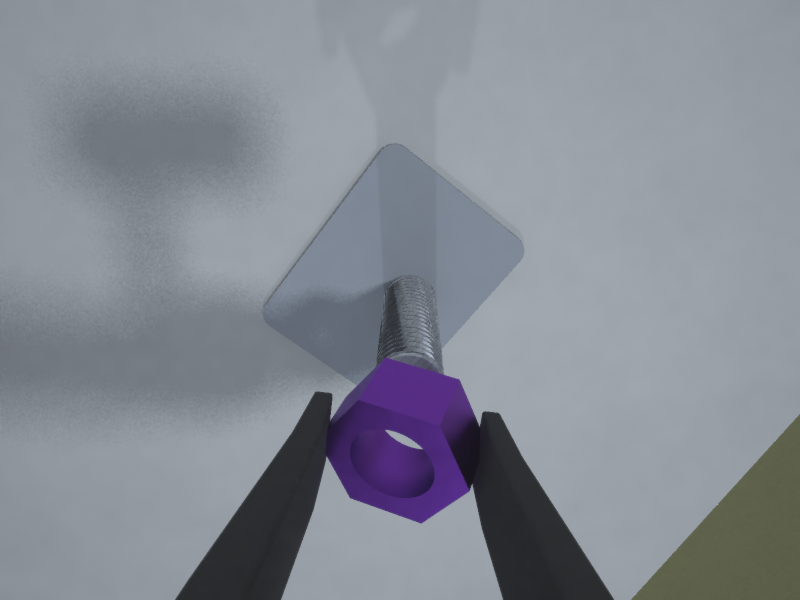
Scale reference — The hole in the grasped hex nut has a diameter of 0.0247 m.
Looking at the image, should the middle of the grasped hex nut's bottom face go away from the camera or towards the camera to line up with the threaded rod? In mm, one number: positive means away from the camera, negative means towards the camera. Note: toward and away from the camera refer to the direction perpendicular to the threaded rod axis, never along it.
-0.7

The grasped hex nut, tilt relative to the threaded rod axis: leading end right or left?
right

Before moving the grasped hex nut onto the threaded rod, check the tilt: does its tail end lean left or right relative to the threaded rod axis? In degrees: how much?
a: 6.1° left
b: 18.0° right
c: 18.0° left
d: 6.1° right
c

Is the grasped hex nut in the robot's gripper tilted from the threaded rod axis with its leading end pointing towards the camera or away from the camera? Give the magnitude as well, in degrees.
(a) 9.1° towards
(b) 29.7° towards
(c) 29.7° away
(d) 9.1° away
a

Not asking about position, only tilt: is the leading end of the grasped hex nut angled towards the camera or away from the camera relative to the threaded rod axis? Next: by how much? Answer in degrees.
towards, 9.1°

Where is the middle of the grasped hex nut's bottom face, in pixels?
(414,417)

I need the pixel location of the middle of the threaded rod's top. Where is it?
(409,385)

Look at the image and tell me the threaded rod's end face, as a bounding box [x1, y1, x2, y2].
[376, 355, 442, 413]

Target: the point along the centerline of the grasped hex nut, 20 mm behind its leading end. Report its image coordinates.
(391,463)

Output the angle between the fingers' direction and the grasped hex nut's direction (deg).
24.8°

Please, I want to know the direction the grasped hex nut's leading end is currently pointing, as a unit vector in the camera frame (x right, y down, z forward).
[0.32, -0.49, 0.81]

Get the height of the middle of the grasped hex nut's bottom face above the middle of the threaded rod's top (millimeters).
18.7 mm

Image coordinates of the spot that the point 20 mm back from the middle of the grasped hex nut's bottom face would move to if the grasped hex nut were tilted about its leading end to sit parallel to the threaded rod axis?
(414,457)

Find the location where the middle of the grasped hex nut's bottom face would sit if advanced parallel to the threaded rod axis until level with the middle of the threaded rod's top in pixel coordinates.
(414,386)
